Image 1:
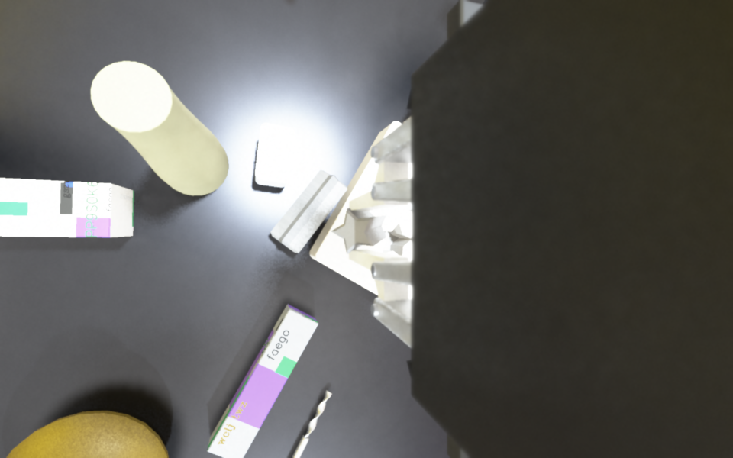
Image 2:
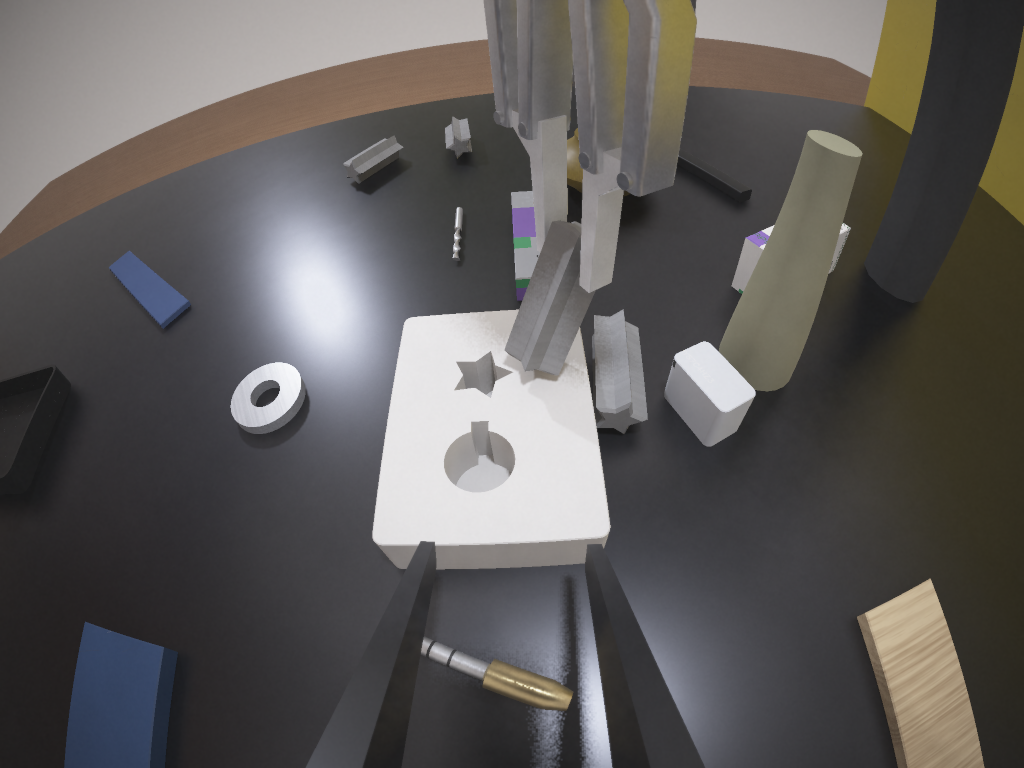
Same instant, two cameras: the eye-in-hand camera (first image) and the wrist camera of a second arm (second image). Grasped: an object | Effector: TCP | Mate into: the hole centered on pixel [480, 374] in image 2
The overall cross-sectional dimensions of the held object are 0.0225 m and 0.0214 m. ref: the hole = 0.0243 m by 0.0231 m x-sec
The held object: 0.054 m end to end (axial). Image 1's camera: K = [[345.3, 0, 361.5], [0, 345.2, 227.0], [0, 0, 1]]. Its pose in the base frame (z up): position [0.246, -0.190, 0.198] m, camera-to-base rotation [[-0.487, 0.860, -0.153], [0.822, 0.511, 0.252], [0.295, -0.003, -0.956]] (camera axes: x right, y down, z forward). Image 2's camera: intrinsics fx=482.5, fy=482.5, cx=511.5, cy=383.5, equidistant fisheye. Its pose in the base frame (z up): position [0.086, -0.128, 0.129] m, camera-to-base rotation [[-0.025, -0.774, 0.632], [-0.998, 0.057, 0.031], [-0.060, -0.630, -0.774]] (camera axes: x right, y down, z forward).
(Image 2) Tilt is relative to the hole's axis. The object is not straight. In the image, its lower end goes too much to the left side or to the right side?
left
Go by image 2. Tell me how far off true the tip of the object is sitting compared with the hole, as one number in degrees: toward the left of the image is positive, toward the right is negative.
23°
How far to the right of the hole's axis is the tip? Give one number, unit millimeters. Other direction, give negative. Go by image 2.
20.4
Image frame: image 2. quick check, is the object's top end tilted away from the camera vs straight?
yes
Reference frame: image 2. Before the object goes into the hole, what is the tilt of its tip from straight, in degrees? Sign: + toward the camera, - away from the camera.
+17°
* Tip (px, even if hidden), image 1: [372, 225]
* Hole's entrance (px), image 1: [395, 240]
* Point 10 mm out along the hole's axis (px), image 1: [401, 241]
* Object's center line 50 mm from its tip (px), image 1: [355, 231]
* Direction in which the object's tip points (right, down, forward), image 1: [0.19, -0.06, 0.98]
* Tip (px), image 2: [532, 361]
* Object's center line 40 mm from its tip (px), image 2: [571, 267]
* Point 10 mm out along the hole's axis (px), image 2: [477, 356]
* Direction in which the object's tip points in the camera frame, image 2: [-0.31, 0.80, 0.51]
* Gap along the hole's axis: 4.7 mm
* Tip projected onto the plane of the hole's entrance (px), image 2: [533, 369]
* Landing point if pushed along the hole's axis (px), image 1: [369, 225]
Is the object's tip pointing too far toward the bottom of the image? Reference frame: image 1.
No
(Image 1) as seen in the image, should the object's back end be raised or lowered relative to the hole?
it should be raised.
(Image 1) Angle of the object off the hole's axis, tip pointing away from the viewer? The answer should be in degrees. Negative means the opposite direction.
28
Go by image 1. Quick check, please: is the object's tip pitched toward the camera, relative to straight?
No
